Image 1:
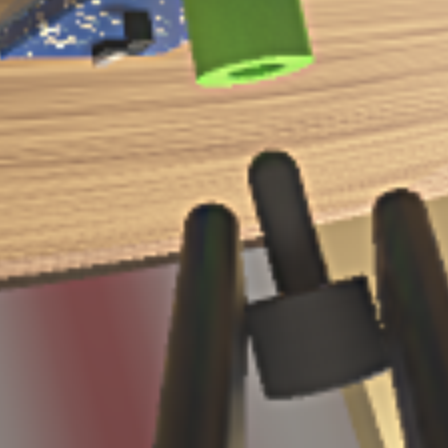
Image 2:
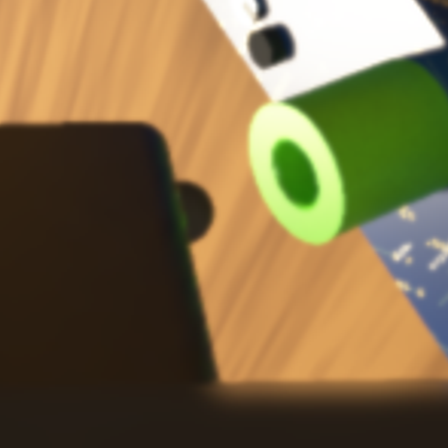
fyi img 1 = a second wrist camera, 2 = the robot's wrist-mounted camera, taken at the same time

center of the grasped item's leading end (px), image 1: (267, 150)
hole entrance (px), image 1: (255, 71)
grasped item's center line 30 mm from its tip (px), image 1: (324, 366)
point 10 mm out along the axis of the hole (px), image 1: (270, 143)
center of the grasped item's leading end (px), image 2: (207, 200)
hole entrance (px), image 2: (294, 174)
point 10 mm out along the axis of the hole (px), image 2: (218, 205)
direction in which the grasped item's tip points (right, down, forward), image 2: [0.85, -0.38, 0.36]
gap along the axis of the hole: 10.8 mm
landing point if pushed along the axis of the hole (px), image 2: (290, 166)
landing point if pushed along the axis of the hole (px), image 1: (251, 73)
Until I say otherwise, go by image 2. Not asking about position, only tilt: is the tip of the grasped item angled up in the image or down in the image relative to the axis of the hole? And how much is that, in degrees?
up, 2°
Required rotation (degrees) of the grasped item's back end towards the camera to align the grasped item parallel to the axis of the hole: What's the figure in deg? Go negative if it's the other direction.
1
